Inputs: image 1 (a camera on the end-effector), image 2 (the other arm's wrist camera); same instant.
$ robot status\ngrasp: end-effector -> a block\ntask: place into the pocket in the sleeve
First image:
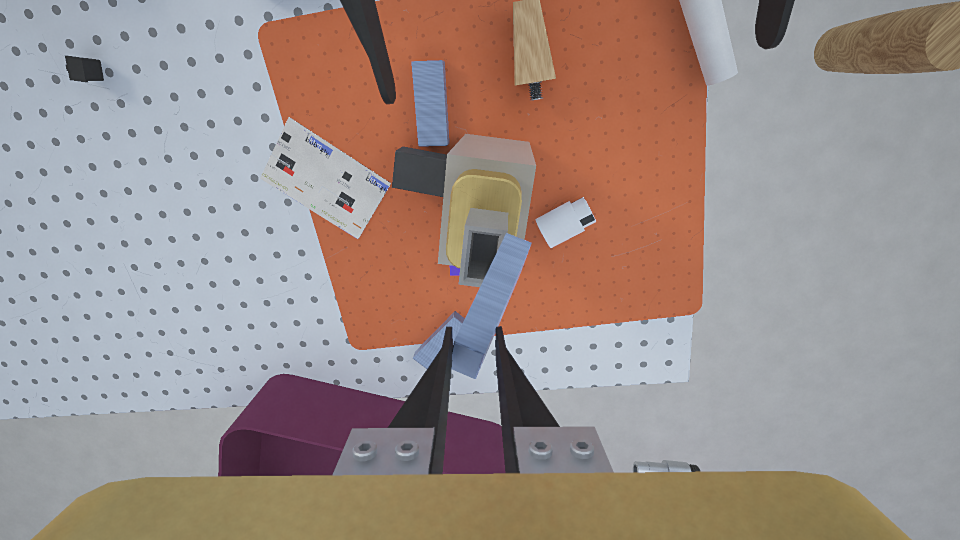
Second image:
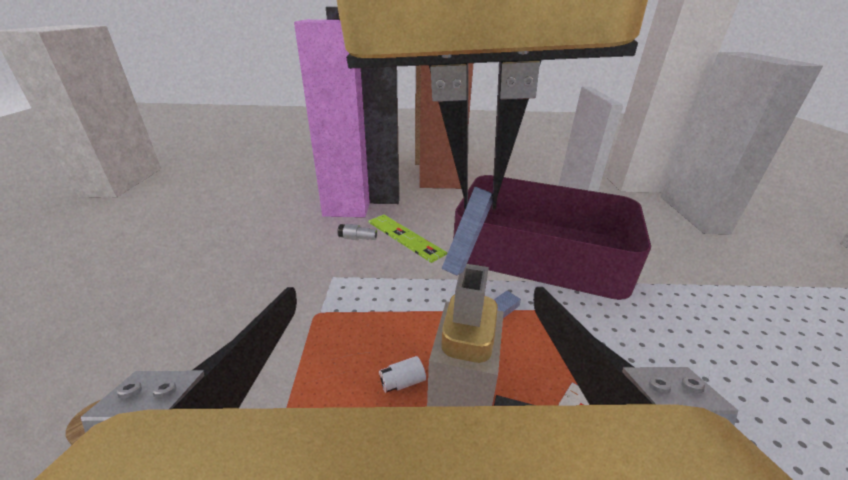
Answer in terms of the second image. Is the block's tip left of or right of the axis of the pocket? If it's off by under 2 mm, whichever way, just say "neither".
left
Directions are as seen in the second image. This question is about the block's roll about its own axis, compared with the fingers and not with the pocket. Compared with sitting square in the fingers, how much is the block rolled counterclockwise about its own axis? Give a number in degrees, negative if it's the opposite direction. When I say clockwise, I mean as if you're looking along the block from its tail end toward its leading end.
-8
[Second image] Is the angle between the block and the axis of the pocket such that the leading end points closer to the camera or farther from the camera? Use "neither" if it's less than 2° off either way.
closer
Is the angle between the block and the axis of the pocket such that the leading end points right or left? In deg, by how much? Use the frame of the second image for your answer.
17° left
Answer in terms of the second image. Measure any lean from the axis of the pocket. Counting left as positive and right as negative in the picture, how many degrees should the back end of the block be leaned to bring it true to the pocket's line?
17°
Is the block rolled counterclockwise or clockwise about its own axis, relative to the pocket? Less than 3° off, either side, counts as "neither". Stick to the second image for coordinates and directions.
clockwise
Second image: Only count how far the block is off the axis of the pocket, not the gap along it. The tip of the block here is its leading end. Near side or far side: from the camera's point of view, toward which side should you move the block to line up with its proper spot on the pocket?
Far side
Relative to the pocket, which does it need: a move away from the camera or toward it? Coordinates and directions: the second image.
away
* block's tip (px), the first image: (514, 253)
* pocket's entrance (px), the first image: (482, 258)
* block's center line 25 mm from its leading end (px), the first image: (494, 297)
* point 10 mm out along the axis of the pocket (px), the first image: (481, 266)
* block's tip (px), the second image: (452, 270)
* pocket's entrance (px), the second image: (472, 277)
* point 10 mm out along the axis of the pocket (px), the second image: (474, 265)
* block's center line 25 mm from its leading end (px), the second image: (467, 235)
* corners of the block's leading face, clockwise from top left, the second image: (441, 269), (448, 266), (462, 272), (456, 275)
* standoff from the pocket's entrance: 8.6 mm
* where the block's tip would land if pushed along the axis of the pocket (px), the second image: (451, 281)
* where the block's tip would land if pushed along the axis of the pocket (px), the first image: (514, 246)
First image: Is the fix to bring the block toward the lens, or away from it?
Away from the lens, 6.8 mm.
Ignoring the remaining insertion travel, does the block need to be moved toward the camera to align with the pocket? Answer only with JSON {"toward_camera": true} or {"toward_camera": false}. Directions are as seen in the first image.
{"toward_camera": false}
